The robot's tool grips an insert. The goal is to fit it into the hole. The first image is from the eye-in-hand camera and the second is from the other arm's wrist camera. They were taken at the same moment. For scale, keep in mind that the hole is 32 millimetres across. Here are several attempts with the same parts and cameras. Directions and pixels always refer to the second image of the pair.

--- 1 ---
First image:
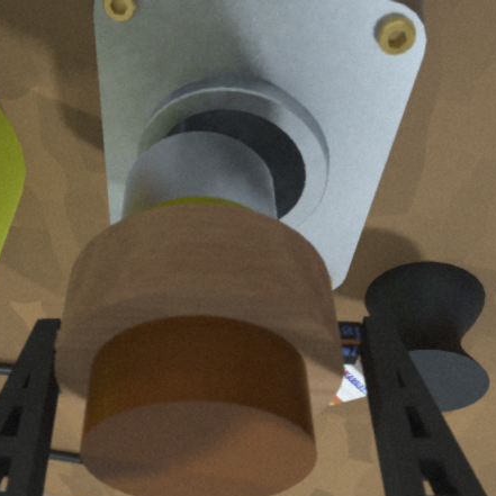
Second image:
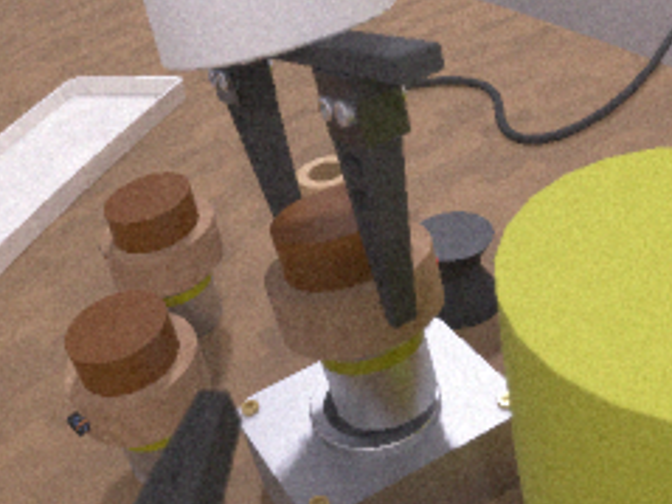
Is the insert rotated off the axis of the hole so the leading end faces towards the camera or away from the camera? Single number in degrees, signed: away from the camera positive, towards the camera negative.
-10
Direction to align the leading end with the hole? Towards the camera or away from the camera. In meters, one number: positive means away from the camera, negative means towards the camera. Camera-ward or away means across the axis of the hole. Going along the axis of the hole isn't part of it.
0.0046
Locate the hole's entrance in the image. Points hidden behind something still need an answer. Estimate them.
(374, 399)
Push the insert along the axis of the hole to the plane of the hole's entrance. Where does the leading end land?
(390, 406)
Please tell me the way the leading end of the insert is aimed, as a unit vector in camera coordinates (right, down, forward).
[0.15, 0.81, 0.57]
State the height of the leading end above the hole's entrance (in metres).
0.0037

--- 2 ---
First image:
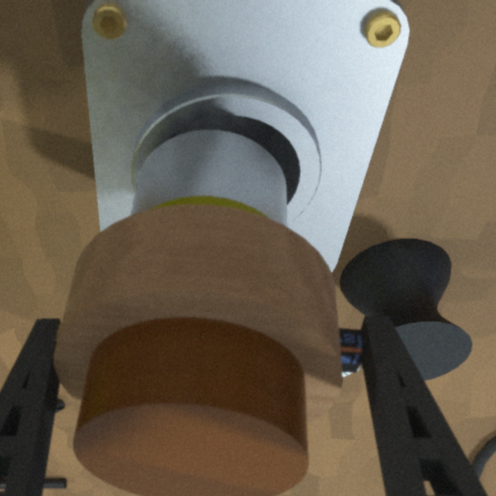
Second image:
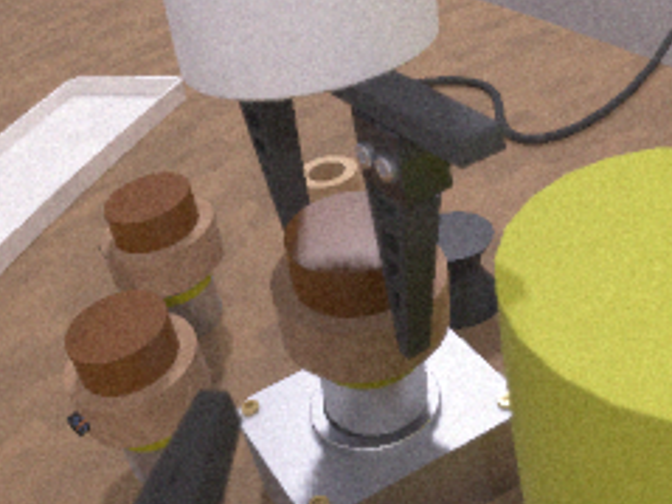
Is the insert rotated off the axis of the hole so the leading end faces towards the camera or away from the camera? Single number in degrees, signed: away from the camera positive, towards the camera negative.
3
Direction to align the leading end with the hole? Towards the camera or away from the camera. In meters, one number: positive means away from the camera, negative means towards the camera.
0.0030
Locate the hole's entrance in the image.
(374, 399)
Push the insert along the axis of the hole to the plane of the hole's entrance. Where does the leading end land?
(378, 405)
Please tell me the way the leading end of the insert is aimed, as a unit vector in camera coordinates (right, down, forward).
[-0.02, 0.71, 0.71]
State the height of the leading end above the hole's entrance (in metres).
0.0034

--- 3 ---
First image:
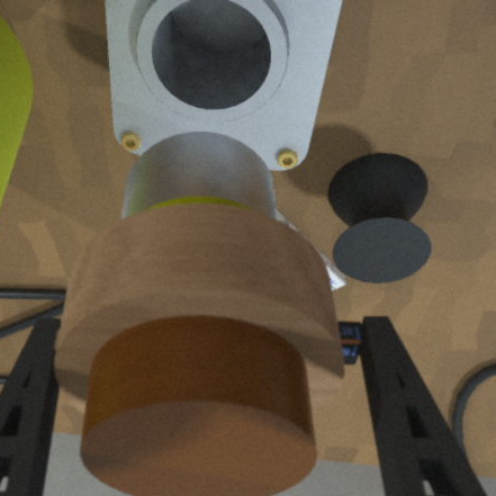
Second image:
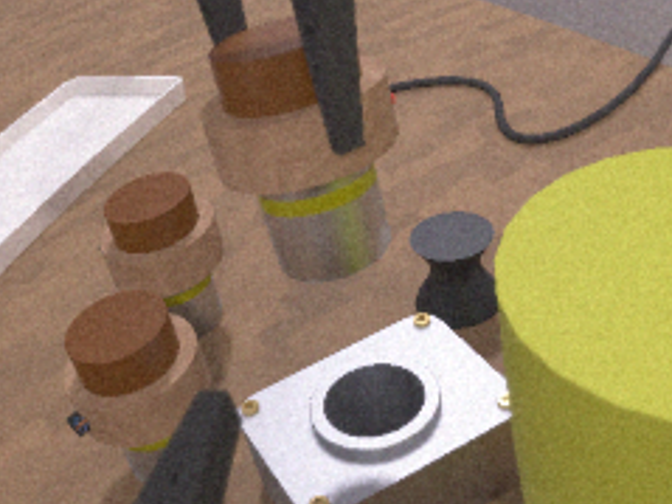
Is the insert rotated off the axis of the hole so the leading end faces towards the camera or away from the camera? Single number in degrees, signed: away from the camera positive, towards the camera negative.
-7
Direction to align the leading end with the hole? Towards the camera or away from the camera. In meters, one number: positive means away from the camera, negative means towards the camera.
-0.0035
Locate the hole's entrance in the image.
(374, 399)
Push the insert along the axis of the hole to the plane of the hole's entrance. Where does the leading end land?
(367, 392)
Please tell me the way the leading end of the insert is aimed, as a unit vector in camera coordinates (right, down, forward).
[0.12, 0.79, 0.61]
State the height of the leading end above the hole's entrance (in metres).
0.0530

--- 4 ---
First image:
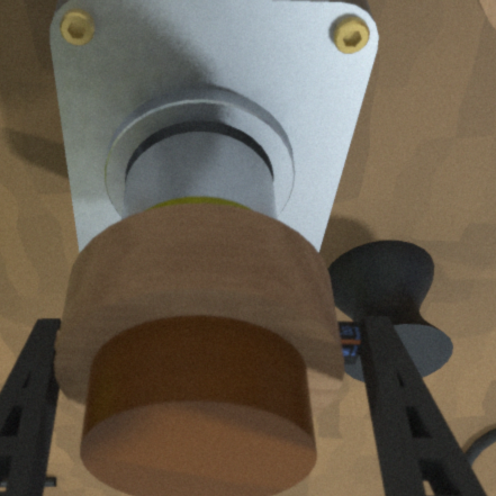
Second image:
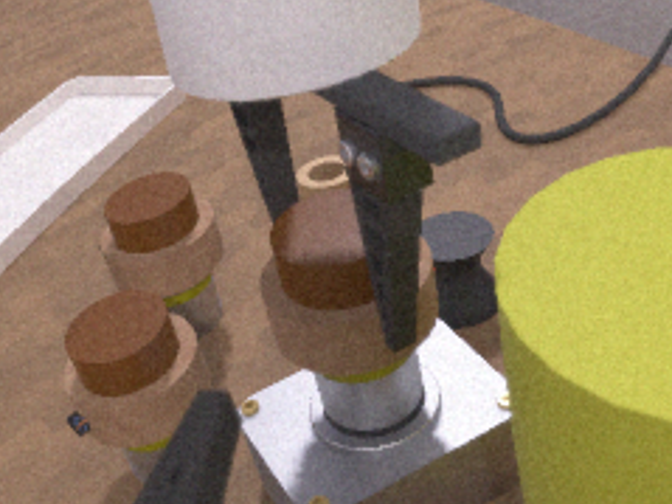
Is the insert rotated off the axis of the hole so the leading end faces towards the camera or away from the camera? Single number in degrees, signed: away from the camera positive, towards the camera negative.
0
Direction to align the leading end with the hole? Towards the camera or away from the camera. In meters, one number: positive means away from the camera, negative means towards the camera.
0.0000
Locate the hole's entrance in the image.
(374, 399)
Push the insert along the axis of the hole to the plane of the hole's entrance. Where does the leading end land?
(374, 399)
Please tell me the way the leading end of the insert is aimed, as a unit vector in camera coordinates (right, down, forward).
[0.04, 0.73, 0.68]
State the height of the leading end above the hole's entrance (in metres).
0.0020

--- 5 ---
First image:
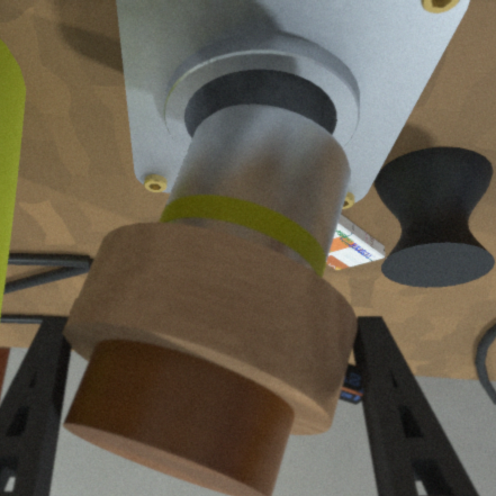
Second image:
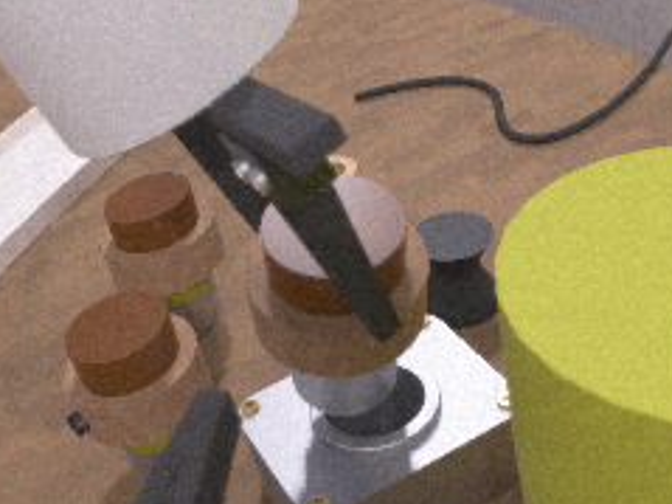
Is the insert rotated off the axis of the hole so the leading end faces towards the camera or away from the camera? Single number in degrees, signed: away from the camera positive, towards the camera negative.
12
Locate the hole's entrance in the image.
(374, 399)
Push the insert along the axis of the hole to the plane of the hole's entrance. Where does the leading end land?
(352, 404)
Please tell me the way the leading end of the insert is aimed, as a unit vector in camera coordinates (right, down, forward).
[-0.11, 0.59, 0.80]
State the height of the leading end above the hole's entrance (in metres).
0.0127
